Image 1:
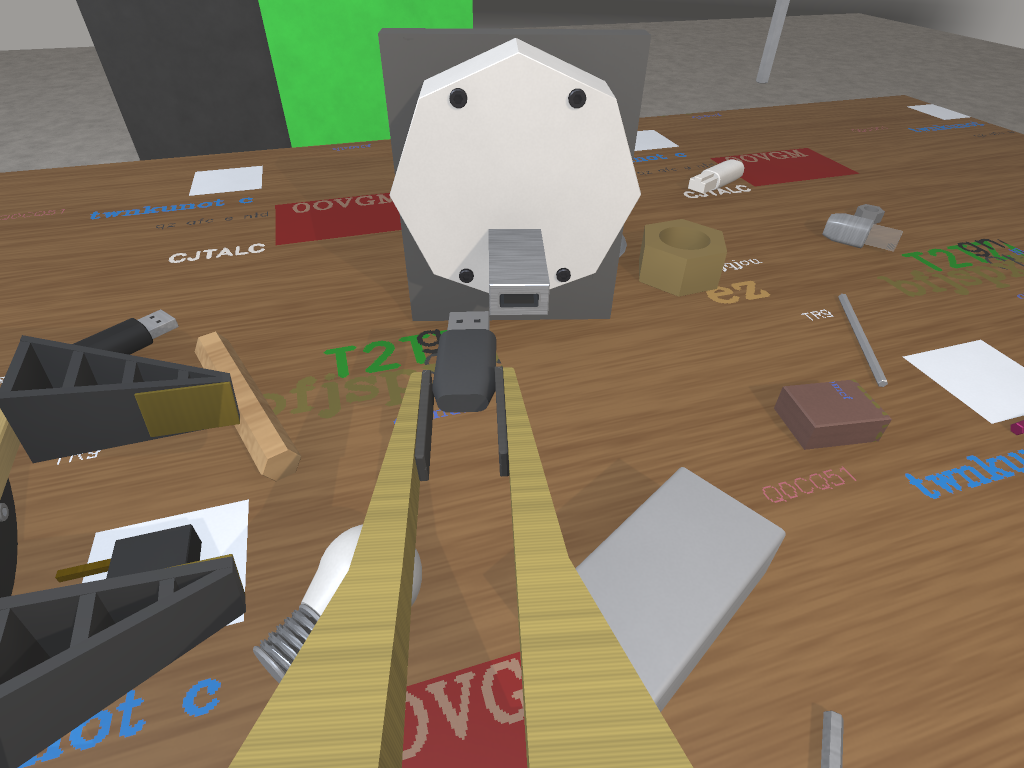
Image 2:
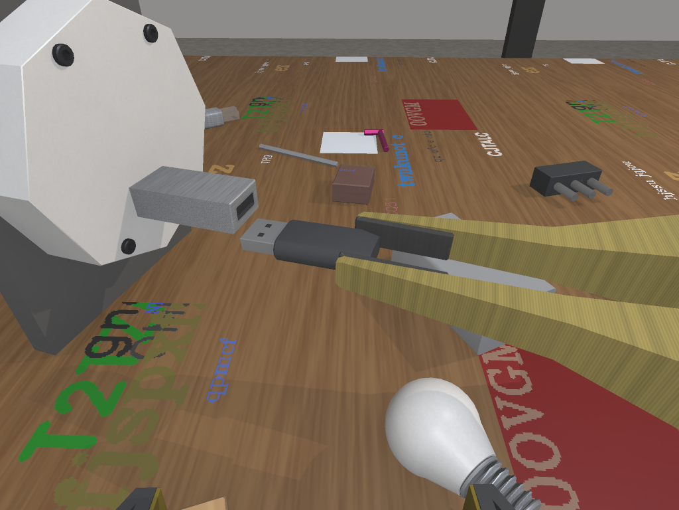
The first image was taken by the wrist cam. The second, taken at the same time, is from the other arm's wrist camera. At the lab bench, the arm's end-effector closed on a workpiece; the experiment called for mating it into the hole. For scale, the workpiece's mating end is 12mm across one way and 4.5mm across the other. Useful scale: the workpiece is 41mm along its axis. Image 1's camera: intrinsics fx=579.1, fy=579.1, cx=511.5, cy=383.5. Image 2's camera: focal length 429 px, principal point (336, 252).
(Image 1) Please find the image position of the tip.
(469, 317)
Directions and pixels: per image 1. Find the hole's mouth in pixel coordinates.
(519, 300)
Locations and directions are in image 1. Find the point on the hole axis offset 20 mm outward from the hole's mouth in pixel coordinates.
(522, 337)
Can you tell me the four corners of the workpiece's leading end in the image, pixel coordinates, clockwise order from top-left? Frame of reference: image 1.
(449, 311), (488, 310), (489, 323), (450, 324)
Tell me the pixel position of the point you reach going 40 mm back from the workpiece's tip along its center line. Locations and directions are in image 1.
(462, 400)
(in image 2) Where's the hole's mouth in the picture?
(245, 206)
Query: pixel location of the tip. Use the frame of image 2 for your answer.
(249, 233)
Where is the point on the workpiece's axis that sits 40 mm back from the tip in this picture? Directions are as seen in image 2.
(371, 252)
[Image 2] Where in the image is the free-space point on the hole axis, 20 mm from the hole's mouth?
(298, 214)
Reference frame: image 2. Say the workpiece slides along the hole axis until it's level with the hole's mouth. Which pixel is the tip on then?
(223, 228)
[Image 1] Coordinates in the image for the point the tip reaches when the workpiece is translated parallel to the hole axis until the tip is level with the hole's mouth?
(470, 300)
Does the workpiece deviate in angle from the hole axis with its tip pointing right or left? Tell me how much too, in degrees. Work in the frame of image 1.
Right, 1°
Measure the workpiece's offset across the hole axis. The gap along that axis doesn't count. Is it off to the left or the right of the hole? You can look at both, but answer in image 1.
left
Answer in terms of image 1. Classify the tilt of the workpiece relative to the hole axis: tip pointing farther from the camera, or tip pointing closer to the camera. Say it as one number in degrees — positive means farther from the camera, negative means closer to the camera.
2
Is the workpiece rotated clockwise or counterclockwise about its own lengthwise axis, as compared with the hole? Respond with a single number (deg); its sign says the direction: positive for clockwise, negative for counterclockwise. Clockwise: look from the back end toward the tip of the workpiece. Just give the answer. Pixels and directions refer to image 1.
-2
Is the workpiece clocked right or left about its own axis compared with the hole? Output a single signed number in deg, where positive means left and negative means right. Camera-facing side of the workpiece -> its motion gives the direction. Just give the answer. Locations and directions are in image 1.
2
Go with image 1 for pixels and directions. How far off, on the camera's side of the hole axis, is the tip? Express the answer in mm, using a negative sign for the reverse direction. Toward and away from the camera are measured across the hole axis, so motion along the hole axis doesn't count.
0.2
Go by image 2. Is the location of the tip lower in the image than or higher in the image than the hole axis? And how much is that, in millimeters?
Lower, 8.8 mm
